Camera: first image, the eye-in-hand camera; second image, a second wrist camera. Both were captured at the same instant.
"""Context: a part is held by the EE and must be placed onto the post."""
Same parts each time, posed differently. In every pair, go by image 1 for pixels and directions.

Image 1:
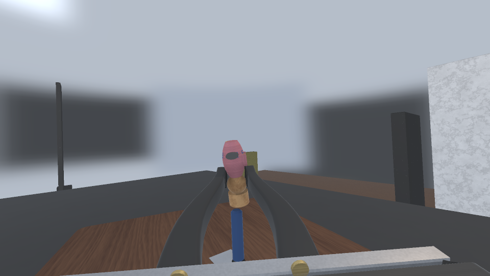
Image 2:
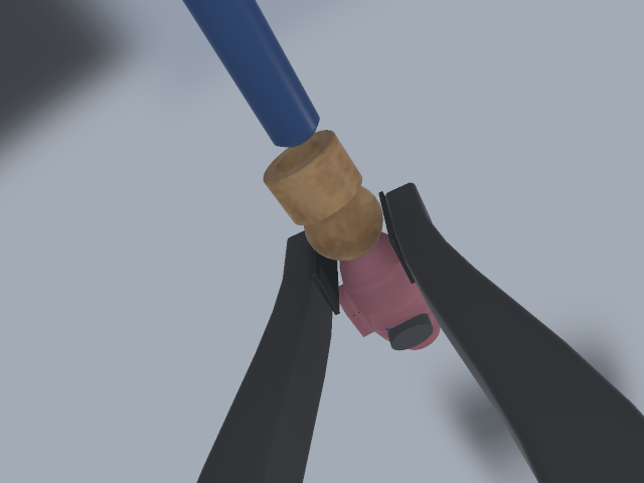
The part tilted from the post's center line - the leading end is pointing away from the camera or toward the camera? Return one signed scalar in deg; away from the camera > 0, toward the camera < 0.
8

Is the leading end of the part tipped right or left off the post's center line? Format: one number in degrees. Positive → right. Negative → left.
5

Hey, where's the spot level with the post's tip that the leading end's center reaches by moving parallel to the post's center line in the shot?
[239, 208]

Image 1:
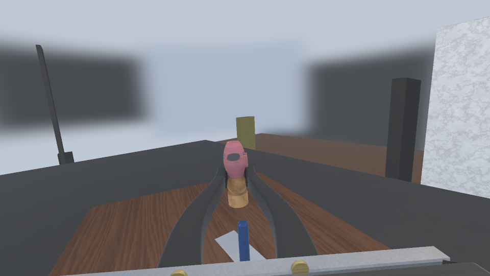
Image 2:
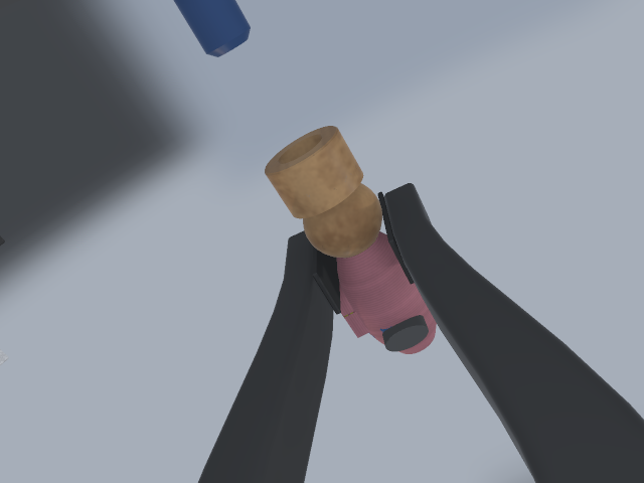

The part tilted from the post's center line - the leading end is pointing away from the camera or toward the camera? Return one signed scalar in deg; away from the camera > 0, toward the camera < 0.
0

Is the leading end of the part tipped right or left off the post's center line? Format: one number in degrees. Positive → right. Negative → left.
2

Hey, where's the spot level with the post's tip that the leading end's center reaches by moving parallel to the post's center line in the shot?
[239, 226]

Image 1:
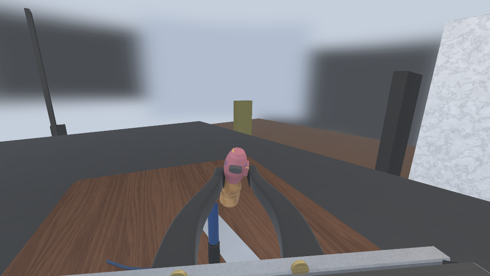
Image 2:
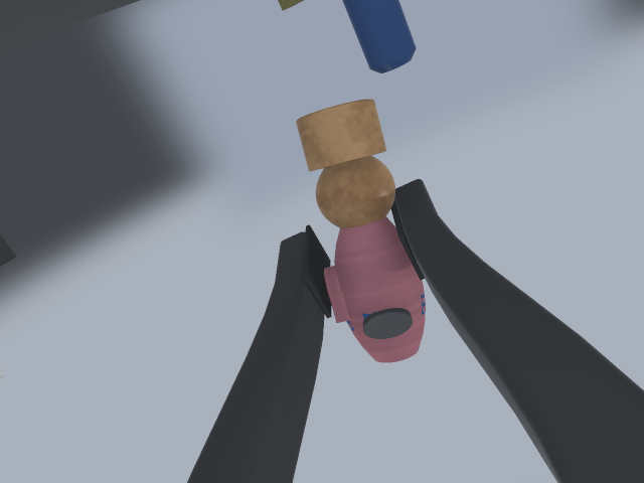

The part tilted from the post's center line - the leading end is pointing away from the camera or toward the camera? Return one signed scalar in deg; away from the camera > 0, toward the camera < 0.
17

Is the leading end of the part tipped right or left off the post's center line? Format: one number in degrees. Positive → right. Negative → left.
-7

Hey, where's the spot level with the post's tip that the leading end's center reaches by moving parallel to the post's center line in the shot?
[228, 203]

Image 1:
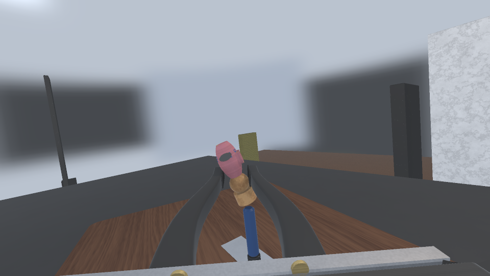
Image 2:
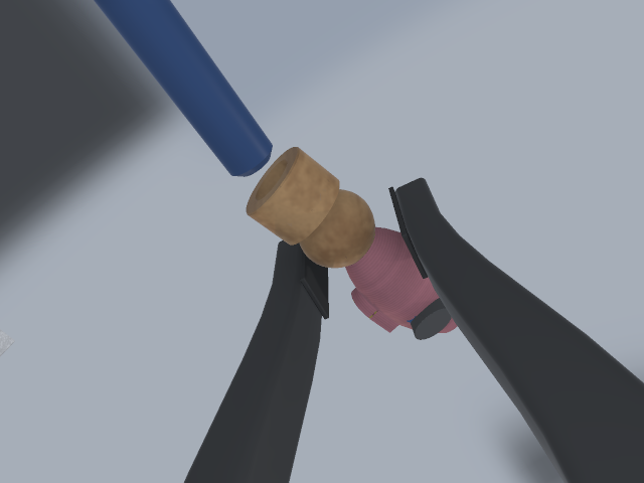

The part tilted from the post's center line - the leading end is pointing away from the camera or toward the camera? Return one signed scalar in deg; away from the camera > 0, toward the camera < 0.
2

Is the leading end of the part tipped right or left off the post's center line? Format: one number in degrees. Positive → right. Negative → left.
17

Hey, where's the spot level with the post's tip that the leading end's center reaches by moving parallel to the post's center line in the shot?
[248, 206]
